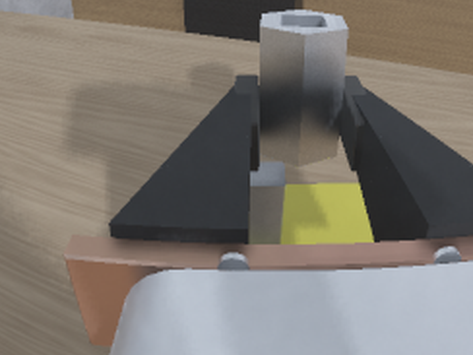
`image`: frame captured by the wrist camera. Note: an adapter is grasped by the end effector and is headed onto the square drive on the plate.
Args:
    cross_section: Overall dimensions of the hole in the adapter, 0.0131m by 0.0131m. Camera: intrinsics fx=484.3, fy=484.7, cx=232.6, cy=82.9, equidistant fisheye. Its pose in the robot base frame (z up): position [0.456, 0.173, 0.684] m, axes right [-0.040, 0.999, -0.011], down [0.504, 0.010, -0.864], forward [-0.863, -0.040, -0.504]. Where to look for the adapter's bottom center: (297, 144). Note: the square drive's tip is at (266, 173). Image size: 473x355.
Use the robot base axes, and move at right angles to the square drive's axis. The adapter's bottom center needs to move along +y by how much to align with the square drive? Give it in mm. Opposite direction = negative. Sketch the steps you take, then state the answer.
Move right ≈ -9.6 mm, along [0.08, 1.00, 0.00]
Move to the far side ≈ -0.6 mm, along [-1.00, 0.08, 0.00]
y: -9.6 × 1.0 + -0.6 × 0.08 = -9.6 mm
Answer: -9.6

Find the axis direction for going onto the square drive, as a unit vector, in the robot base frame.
[0.00, 0.00, -1.00]

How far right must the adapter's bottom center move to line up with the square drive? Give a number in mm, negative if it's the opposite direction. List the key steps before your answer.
Bottom at (297, 144), square drive at (266, 173)
Gap along the axis ≈ 12.6 mm
Pushed straight on, it lands at (294, 174)
Its miss has a component of 28.7 px right
Scale that way ≈ 2.99 px/mm
Offset = 28.7 / 2.99 = 9.6 mm
Answer: -9.6

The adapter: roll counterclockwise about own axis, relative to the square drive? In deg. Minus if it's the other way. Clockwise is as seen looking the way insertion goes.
-3

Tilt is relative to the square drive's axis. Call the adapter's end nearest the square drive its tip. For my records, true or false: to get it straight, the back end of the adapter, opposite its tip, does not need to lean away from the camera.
True

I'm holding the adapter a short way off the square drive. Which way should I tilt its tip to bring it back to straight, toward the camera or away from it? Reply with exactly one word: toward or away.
away

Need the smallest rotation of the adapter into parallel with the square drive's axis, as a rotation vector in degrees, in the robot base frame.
[0, 8, 0]
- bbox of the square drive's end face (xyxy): [246, 161, 285, 186]
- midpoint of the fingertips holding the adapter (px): (296, 95)
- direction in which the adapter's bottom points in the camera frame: [0.01, 0.93, 0.38]
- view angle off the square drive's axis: 49 deg
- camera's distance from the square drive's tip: 16.3 cm
